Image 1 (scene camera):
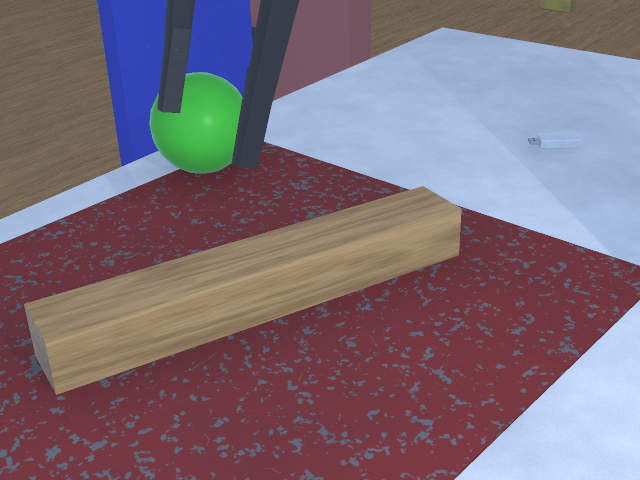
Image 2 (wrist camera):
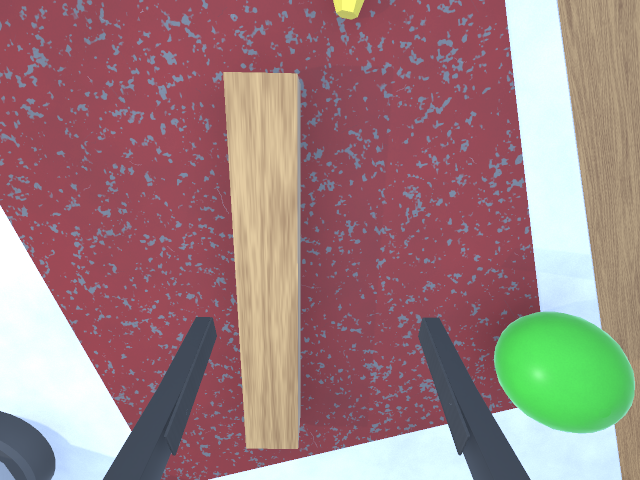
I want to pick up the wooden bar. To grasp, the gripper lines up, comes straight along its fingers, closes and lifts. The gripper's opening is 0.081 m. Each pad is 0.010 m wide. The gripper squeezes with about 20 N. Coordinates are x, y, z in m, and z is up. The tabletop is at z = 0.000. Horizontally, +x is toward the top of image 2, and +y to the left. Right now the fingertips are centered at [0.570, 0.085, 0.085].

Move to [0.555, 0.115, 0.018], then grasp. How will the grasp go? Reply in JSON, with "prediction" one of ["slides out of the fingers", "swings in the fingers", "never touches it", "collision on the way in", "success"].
{"prediction": "success"}

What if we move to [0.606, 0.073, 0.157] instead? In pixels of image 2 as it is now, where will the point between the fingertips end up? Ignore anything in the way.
[391, 369]

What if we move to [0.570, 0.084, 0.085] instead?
[320, 326]

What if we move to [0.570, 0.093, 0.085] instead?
[298, 326]

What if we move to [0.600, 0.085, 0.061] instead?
[317, 236]

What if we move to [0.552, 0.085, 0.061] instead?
[317, 331]

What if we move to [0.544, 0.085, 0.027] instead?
[318, 313]

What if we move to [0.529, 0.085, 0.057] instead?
[318, 366]

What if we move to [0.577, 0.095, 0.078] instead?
[291, 301]
